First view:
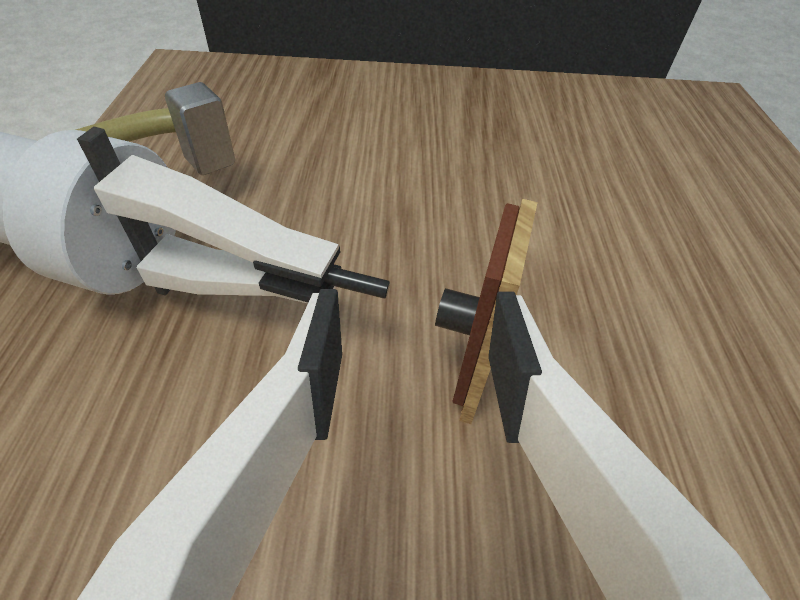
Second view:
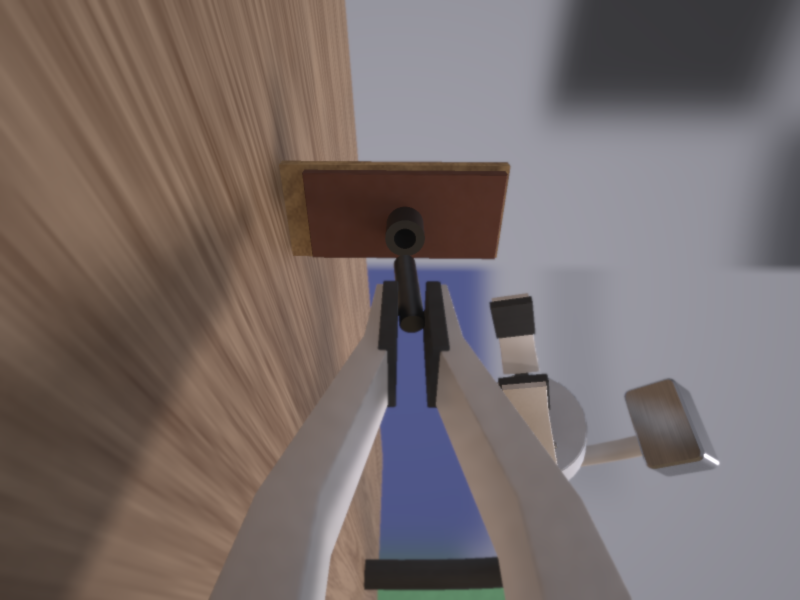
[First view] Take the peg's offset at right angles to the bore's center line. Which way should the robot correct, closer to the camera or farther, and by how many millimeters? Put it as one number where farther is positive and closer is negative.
-1.3 mm

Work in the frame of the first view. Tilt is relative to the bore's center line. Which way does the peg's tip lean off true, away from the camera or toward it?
Away

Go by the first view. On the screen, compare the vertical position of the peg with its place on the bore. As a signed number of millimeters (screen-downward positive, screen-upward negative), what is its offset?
-1.2 mm

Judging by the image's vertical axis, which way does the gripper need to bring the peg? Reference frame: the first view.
Down

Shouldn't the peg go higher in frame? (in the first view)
No
